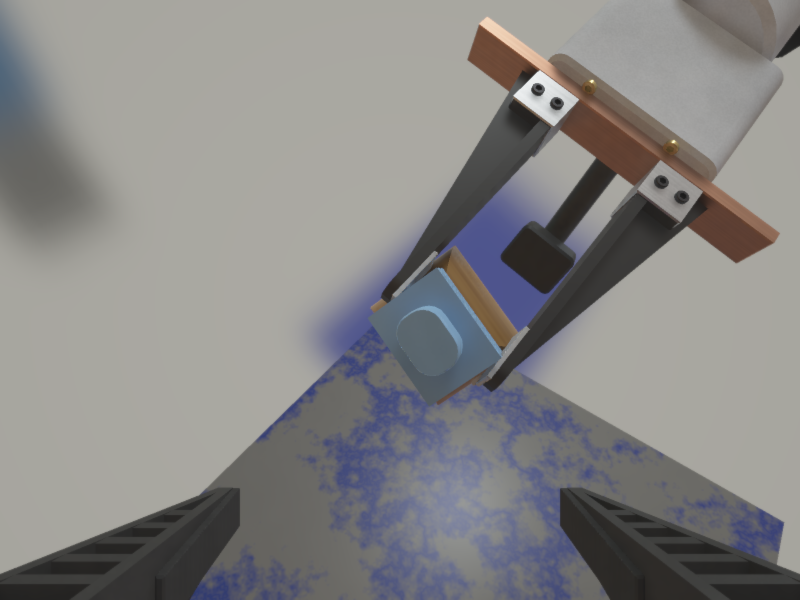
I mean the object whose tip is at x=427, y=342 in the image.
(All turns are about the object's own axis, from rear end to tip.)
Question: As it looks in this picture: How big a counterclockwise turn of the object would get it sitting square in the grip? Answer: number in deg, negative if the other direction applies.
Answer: 14.7

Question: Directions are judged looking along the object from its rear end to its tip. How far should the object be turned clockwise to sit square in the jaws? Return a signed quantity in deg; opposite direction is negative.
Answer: 14.7

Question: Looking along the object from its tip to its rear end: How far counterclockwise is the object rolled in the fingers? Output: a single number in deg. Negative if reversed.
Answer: -14.7

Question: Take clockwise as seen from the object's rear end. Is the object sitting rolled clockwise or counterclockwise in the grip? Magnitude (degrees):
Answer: counterclockwise, 14.7°
